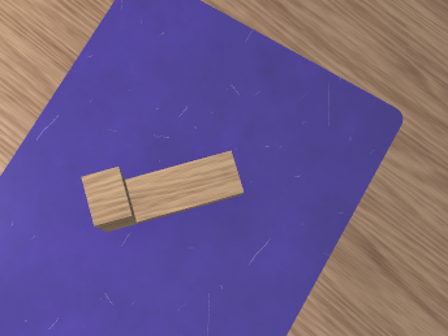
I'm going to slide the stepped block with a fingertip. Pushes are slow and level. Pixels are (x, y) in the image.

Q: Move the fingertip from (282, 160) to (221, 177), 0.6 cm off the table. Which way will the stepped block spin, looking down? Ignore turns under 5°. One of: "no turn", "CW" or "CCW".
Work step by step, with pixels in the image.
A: In the image, it goes mostly left.
The center of mass is at (145, 195).
The push's line passes through the center of mass.
Pushing left, through the center of mass, slides it with almost no turn.
Answer: no turn
